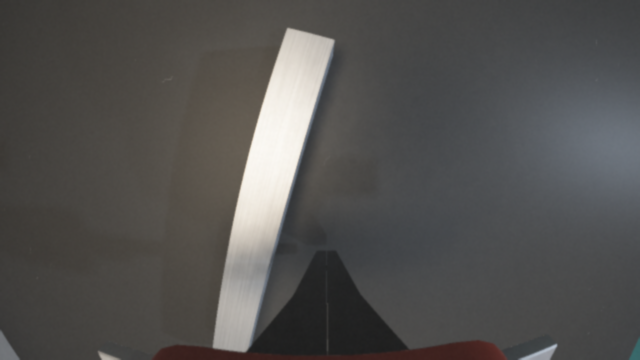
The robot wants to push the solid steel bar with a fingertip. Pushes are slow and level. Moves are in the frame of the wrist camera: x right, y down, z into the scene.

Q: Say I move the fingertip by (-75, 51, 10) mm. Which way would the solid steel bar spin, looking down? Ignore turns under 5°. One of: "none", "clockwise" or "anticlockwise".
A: clockwise
